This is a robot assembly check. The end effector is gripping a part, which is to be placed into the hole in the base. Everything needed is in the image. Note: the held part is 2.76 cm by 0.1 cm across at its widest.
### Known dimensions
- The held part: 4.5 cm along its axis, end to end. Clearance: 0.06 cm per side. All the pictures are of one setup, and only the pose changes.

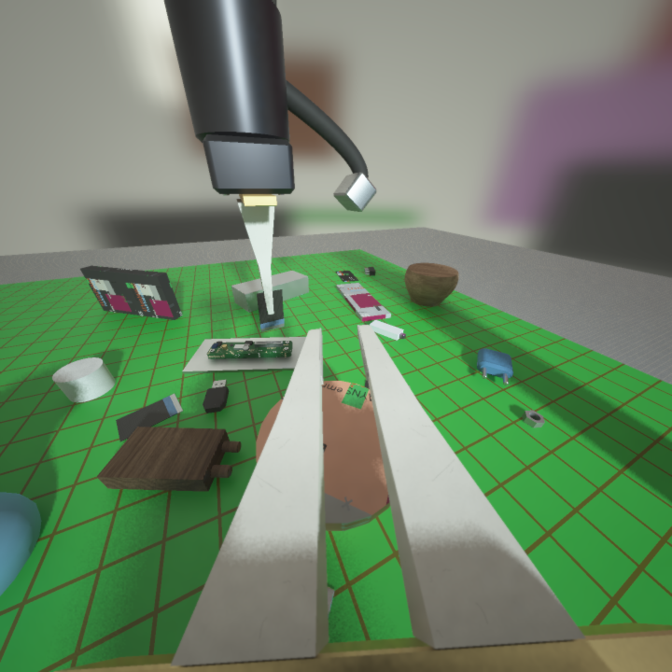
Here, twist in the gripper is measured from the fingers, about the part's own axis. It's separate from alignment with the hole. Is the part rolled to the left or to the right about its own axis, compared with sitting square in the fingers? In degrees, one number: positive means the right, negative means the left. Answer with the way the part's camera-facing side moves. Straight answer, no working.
14.3
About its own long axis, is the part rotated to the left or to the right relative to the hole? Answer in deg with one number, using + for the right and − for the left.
30.7
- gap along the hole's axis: 18.0 mm

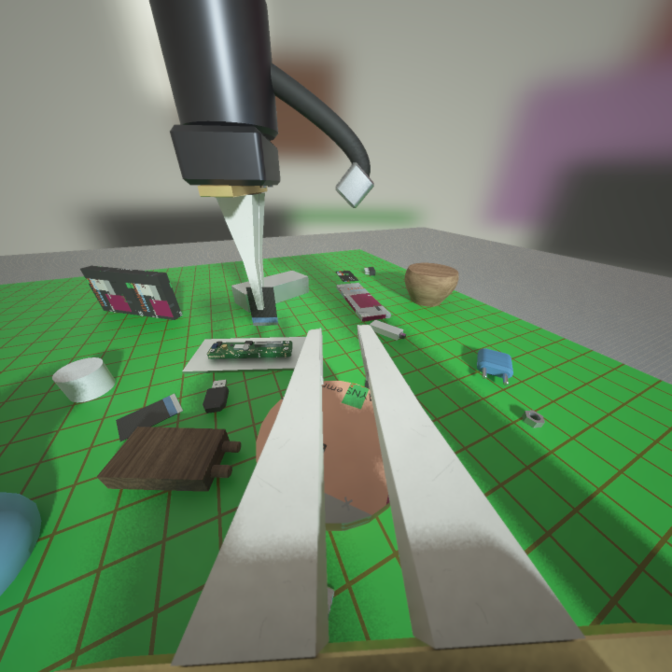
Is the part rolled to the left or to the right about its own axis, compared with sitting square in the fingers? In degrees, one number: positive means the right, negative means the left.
0.0
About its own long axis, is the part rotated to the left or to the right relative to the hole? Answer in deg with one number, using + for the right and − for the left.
0.0
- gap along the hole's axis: 22.9 mm

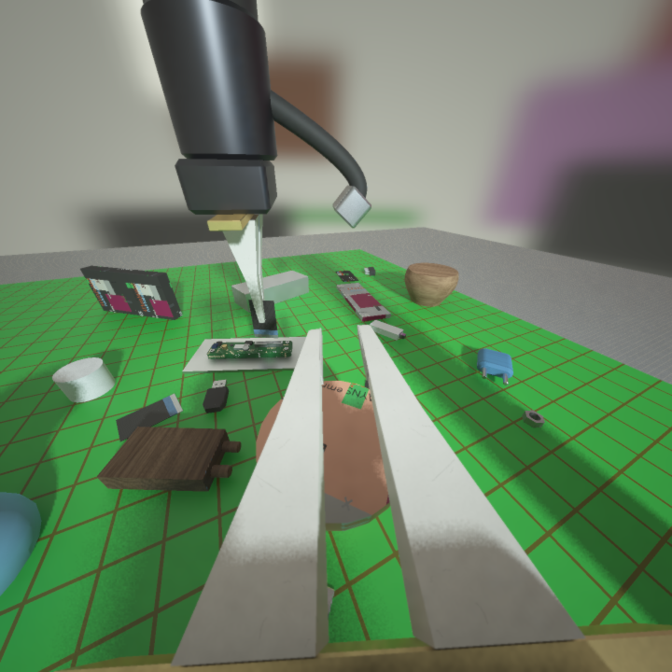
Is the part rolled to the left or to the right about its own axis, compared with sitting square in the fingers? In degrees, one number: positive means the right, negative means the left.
-13.1
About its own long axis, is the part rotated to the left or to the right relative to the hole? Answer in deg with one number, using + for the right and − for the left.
-9.0
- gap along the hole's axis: 8.3 mm
